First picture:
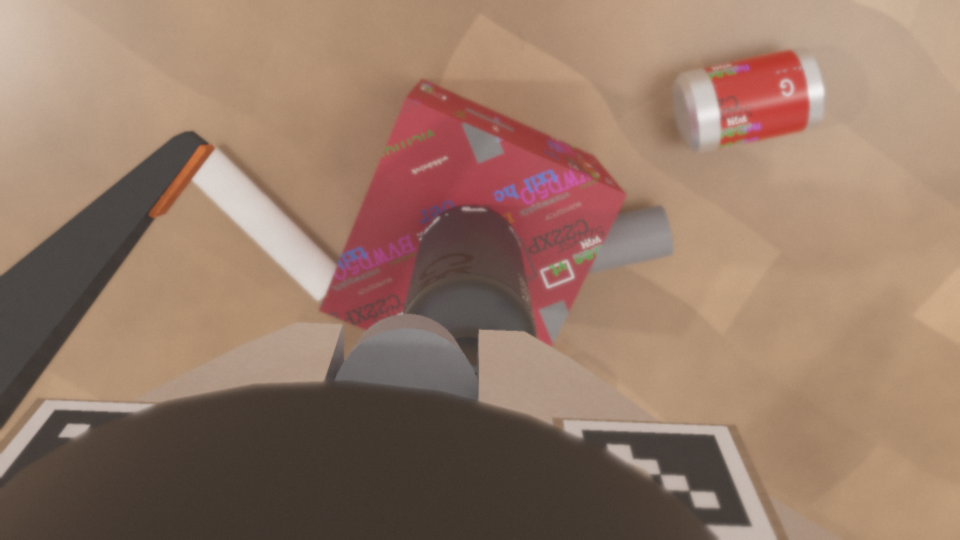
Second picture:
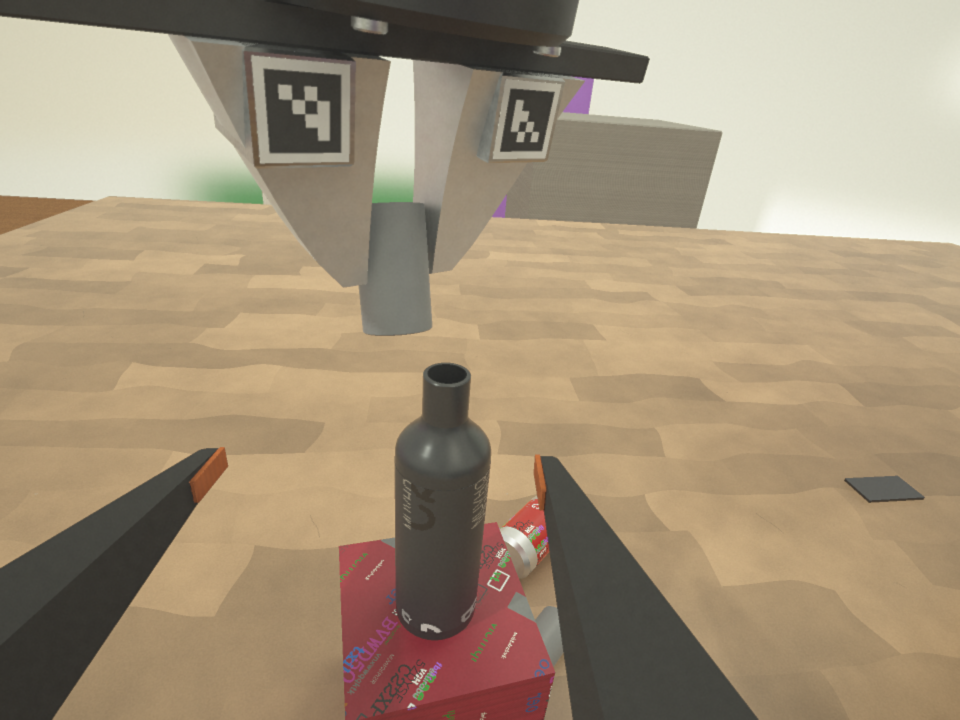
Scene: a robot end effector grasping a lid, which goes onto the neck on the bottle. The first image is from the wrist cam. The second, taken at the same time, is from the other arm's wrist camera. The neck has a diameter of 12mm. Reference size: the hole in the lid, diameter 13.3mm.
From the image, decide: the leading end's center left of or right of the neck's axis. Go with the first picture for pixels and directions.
Left

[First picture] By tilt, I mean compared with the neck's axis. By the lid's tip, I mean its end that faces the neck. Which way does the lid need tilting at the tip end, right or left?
Right

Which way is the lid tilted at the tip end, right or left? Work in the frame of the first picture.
Left

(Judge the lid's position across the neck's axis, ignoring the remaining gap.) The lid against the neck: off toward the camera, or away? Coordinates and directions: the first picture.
toward the camera

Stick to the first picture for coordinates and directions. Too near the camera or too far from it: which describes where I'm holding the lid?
Too near the camera.

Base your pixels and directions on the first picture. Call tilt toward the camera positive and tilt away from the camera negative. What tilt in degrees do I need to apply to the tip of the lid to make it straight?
+17°

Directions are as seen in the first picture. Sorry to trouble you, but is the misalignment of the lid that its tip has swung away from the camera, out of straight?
Yes

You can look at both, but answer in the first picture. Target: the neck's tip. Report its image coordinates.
[466, 399]

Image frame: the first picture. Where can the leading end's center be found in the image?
[406, 371]

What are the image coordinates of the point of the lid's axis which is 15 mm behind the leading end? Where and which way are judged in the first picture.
[406, 385]

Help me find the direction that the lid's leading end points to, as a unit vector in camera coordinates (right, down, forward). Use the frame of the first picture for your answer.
[-0.08, 0.00, 1.00]

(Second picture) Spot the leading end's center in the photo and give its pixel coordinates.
[398, 330]

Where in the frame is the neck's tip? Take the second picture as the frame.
[447, 373]

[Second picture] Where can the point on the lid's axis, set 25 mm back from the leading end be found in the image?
[389, 222]

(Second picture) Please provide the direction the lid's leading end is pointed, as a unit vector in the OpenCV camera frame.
[0.04, 0.97, 0.22]

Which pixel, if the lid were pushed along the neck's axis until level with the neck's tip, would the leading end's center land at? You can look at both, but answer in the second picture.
[398, 366]

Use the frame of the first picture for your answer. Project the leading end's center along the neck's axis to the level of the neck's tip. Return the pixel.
[411, 345]

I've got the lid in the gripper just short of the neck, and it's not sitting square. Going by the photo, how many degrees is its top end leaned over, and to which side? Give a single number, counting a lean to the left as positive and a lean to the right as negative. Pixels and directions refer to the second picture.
5°

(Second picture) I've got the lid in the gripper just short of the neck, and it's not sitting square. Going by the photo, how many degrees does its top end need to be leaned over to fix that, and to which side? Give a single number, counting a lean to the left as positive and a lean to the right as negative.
-5°
